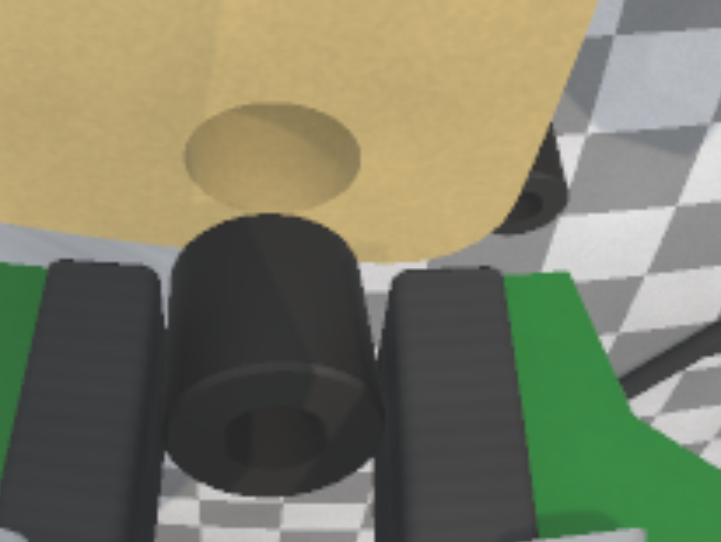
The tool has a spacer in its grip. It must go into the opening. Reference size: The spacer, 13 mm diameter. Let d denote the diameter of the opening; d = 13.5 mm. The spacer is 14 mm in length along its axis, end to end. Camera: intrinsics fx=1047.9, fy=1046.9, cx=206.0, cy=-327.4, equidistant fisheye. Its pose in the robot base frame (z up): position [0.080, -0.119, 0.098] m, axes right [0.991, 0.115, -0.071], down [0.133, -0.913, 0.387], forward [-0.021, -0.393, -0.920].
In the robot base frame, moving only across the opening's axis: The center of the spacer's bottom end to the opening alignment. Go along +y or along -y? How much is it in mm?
0 mm

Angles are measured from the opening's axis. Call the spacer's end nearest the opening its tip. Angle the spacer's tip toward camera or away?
toward

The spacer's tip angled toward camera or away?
away

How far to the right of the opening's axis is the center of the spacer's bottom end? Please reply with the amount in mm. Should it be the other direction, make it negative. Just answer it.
0
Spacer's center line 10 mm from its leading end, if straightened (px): (259, 408)

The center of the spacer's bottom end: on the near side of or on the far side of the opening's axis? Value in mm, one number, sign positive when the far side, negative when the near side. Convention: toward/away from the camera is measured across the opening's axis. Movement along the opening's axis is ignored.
0

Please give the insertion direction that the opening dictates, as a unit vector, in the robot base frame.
[0.00, 0.00, -1.00]

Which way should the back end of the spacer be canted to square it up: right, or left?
It should be canted left.

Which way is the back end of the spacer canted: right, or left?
It's canted right.
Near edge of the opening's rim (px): (274, 102)
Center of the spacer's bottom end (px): (265, 285)
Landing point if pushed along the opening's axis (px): (270, 161)

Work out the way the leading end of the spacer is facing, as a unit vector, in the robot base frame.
[-0.03, -0.26, -0.96]

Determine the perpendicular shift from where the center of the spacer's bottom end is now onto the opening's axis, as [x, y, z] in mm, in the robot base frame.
[0.2, 0.0, 0.0]
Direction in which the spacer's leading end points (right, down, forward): [0.01, -0.14, 0.99]
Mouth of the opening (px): (272, 161)
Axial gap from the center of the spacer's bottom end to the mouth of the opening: 12 mm
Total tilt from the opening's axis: 15 deg
